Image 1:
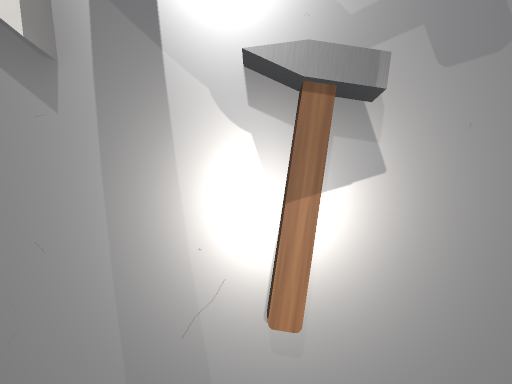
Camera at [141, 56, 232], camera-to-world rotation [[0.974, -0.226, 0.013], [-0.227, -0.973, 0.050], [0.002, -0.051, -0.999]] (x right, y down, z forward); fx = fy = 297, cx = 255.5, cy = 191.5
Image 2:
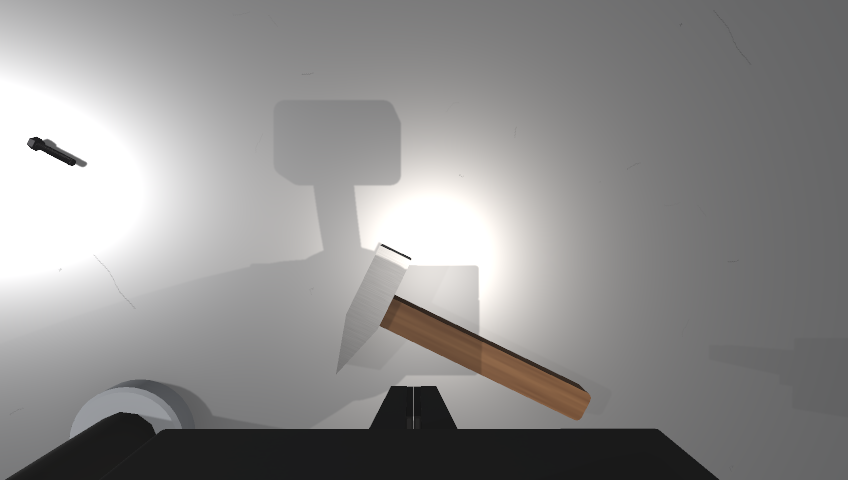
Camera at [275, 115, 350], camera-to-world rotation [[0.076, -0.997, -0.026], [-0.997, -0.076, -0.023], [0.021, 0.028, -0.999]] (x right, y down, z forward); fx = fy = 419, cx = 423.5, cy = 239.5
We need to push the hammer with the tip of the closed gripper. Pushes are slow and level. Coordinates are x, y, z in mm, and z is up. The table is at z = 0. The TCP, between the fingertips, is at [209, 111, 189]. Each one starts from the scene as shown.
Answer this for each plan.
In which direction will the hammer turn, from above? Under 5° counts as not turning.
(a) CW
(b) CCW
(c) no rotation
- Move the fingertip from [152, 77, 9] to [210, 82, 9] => b
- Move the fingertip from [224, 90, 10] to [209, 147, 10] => c
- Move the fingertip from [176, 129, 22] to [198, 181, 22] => a
